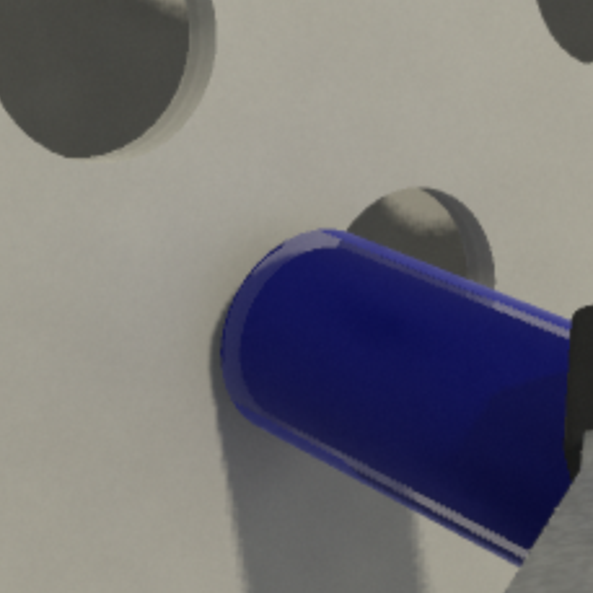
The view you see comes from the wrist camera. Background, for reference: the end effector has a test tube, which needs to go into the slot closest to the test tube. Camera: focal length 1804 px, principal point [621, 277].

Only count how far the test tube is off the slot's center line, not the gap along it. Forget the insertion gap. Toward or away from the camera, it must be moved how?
Away from the camera
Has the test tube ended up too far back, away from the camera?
No
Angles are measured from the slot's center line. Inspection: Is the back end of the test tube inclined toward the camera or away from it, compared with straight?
The back end is inclined 4° away from the camera.
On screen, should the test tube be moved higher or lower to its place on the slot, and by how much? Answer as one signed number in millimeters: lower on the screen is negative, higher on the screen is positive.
+6 mm
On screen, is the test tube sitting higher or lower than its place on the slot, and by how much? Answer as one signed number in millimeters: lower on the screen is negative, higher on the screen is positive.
-6 mm
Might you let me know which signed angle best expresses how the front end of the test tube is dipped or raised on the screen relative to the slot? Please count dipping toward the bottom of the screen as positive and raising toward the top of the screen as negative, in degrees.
-6°
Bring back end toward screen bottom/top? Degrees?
Toward screen top, 6°
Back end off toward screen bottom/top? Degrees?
Toward screen bottom, 6°
